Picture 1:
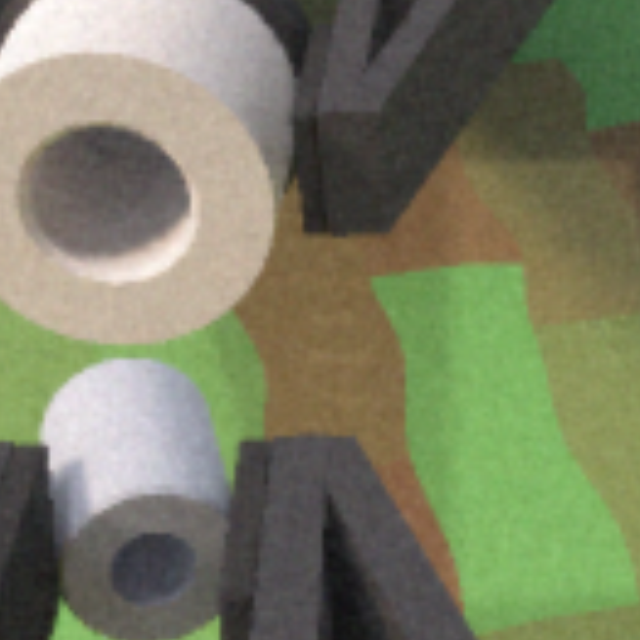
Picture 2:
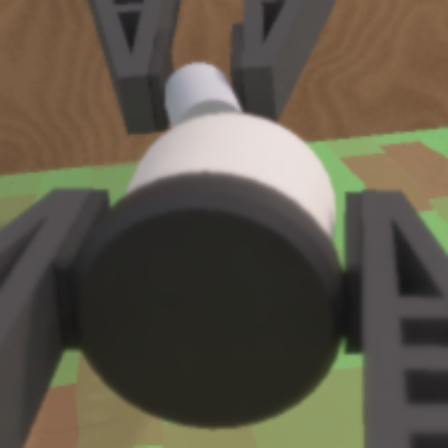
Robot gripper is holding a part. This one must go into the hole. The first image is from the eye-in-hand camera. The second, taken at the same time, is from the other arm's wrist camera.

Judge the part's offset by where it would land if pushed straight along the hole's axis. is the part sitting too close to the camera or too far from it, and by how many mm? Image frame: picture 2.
too far from the camera, 3.7 mm
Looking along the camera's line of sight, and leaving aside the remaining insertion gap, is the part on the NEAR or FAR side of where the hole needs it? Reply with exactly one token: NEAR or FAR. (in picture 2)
FAR
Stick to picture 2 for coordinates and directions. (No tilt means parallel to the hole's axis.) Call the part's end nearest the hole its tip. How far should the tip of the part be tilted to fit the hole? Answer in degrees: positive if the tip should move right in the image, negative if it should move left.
-17°
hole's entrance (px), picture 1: [107, 203]
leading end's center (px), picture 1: [126, 432]
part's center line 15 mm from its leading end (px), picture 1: [151, 562]
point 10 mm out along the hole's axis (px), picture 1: [81, 268]
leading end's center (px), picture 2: [211, 132]
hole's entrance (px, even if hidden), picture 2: [232, 208]
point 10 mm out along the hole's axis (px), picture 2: [240, 174]
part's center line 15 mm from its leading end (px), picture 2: [197, 94]
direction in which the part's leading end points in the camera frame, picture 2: [0.24, 0.35, -0.90]
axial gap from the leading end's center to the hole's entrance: 28.8 mm
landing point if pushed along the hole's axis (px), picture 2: [181, 221]
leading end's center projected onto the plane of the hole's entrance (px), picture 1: [193, 221]
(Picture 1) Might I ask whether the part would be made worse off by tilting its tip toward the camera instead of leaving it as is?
No
